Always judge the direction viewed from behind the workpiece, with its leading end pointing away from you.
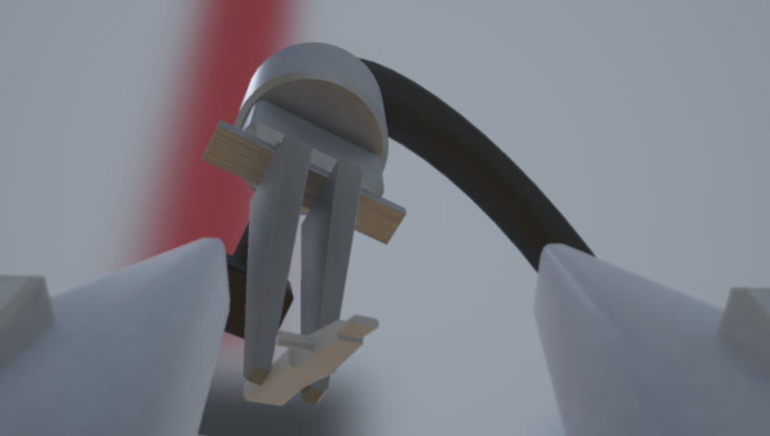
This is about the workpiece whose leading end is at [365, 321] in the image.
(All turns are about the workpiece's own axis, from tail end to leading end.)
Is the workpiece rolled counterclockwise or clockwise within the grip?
clockwise
